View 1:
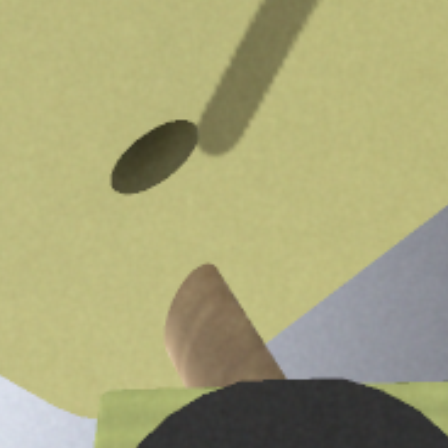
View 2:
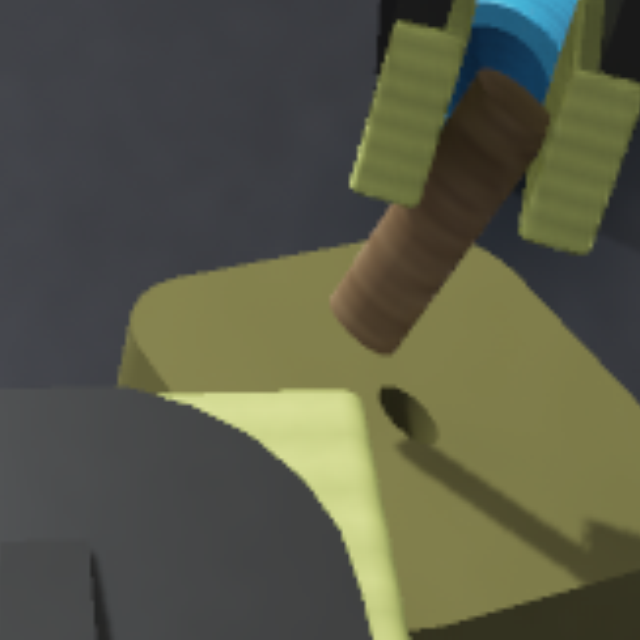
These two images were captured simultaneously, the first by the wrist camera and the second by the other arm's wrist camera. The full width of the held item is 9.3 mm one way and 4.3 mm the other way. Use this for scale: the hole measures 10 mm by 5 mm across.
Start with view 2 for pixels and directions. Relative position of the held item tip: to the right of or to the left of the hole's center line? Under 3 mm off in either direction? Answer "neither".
left

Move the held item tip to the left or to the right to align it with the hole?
right

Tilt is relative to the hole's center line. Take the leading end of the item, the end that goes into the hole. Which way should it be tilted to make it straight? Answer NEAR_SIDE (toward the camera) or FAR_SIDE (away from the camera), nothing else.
NEAR_SIDE

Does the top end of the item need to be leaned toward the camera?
No

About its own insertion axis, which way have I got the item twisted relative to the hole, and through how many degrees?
Counterclockwise, through 23 degrees.

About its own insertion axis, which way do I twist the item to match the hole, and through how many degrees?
Clockwise, through 23 degrees.

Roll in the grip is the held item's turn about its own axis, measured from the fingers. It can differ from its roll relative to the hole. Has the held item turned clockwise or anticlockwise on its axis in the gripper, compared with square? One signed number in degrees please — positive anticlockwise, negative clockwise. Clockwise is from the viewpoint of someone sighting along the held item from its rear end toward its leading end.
-27

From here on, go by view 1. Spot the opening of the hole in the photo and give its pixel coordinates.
(154, 157)

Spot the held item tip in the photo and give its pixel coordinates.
(192, 311)

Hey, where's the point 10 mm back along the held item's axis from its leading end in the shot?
(227, 372)

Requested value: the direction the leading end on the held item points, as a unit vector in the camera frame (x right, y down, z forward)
[-0.33, -0.41, 0.85]

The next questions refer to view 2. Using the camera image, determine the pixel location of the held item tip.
(362, 325)

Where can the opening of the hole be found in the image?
(408, 414)

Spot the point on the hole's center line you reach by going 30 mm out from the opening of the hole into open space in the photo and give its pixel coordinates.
(474, 203)

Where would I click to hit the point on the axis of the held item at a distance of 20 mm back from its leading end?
(436, 217)

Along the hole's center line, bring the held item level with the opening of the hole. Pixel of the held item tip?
(338, 405)

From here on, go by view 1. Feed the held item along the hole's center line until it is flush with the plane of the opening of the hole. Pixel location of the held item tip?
(181, 222)

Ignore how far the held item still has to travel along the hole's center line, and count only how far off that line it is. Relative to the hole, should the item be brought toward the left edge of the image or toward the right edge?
It should be brought toward the left edge.

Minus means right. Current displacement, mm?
-1.8 mm
